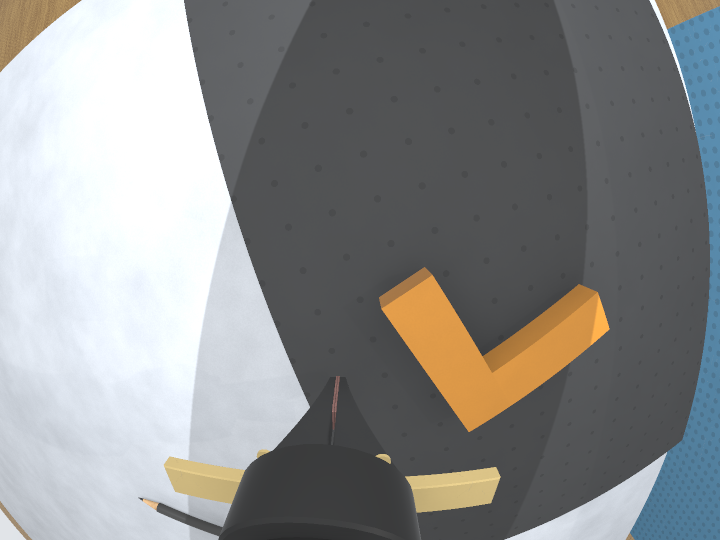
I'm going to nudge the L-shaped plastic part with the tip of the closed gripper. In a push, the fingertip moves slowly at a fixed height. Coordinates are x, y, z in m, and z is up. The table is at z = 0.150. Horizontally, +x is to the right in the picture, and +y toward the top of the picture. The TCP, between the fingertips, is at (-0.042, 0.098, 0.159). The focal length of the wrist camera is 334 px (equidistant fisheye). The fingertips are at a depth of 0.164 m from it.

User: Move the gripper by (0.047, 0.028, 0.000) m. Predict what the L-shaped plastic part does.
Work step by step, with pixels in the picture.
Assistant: The push goes from (338, 384) to (432, 334).
In the picture, it goes mostly right.
The center of mass is at (497, 351).
The push's line passes above the center of mass.
Pushing right, above the center of mass, turns it clockwise.
Answer: It slides, and turns clockwise by about 10° (seen from above).
